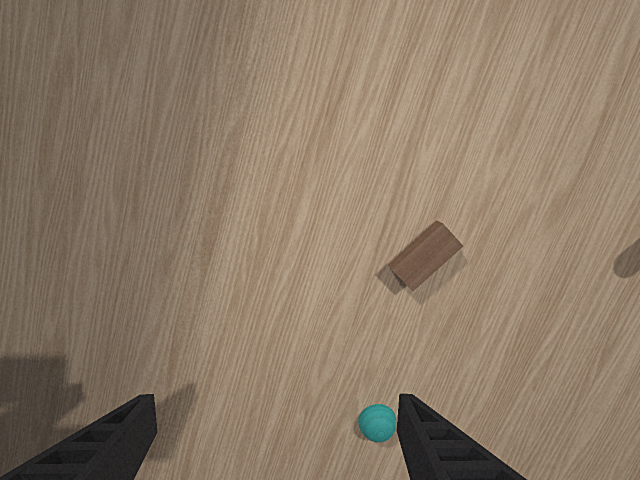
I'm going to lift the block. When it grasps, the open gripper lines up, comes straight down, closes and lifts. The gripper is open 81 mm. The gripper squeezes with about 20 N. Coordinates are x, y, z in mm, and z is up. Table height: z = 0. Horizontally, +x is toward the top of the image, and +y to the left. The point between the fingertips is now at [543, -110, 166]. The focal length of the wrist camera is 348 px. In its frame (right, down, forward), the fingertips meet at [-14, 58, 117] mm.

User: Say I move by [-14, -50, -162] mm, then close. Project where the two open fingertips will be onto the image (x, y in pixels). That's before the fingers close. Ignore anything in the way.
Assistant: [309, 285] and [409, 286]

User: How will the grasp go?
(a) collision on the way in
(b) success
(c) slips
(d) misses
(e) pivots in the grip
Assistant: a

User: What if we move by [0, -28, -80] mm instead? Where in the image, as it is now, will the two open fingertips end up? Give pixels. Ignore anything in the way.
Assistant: [268, 312] and [412, 312]

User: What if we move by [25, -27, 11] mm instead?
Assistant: [223, 363] and [501, 363]

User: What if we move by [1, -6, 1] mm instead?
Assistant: [173, 411] and [416, 411]

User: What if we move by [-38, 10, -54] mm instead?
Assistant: [190, 404] and [349, 404]
